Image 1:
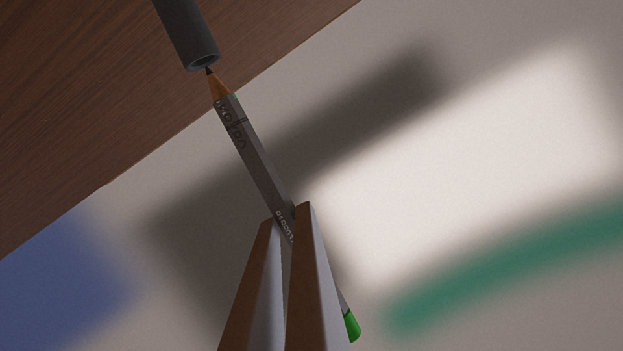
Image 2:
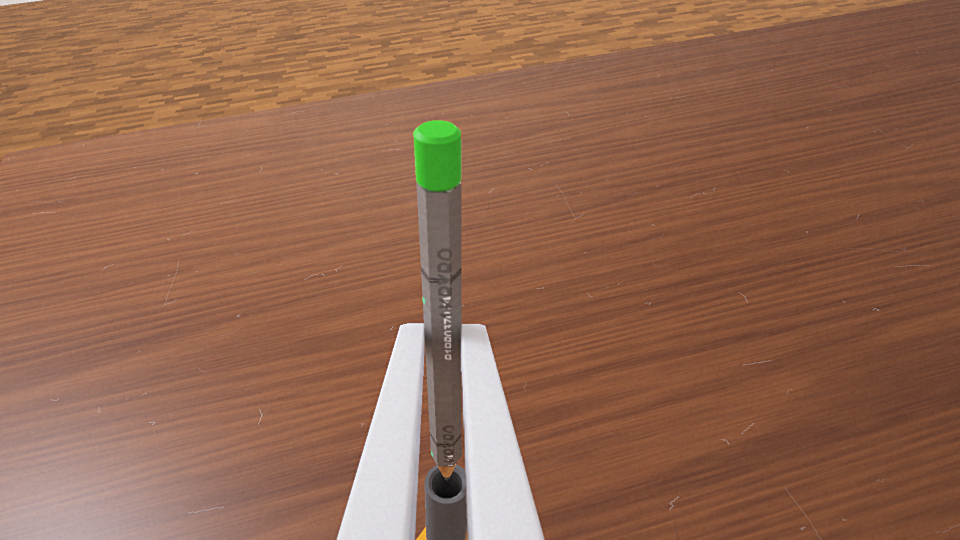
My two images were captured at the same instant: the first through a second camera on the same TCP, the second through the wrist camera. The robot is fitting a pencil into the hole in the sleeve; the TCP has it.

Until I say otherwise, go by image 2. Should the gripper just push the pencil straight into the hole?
No. Swing the pencil's rear end 3° to the near side, pivoting on its leading end. Then guide it straight in.
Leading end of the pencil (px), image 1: (206, 66)
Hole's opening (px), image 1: (203, 62)
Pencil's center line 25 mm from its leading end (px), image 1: (235, 121)
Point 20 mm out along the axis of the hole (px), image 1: (225, 107)
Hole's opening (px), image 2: (447, 482)
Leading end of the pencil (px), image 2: (447, 479)
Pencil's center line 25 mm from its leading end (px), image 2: (445, 435)
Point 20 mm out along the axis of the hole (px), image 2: (447, 451)
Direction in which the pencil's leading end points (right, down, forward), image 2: [-0.02, 0.78, 0.63]
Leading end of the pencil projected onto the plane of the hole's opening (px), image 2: (446, 482)
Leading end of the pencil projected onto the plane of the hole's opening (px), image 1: (204, 62)
